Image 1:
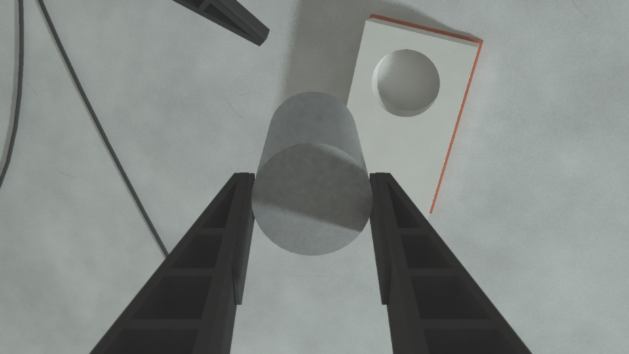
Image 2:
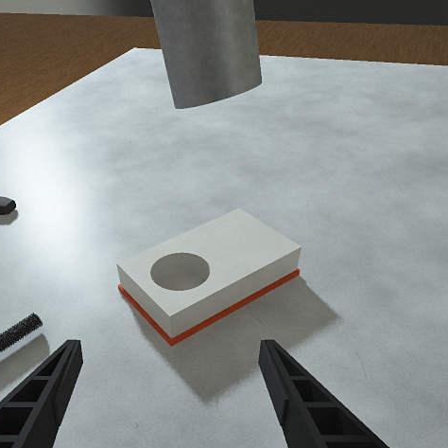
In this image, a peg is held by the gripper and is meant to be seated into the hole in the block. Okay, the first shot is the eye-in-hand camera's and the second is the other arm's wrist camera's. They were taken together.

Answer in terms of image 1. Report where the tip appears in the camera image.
[312, 135]
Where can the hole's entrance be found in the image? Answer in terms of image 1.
[405, 83]
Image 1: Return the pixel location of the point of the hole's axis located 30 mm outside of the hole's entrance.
[393, 97]
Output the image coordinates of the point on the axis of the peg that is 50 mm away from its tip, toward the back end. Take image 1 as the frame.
[312, 188]
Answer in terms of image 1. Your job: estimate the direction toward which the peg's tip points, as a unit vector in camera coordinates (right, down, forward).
[0.00, -0.33, 0.94]
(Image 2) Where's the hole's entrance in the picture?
[180, 270]
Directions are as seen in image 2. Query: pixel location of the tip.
[217, 94]
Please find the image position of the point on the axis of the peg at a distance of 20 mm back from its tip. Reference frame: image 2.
[204, 19]
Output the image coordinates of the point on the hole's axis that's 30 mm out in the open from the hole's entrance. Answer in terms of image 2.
[177, 216]
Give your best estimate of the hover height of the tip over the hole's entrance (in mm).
79.8 mm
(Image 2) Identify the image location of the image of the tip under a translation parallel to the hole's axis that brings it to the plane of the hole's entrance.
[213, 282]
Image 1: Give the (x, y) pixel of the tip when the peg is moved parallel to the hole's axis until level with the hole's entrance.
[363, 89]
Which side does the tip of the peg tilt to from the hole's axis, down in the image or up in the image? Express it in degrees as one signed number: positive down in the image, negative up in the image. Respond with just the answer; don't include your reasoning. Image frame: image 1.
0
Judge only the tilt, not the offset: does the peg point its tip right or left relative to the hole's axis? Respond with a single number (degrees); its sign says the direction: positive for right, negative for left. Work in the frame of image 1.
-16
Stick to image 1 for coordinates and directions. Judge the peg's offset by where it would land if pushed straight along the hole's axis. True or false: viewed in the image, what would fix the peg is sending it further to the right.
True
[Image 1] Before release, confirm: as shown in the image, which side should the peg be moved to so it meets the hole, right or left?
Right
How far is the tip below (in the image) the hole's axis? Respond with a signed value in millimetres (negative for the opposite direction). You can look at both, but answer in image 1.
+3.6
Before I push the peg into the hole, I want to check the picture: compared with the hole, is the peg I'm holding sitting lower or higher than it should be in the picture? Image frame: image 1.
lower
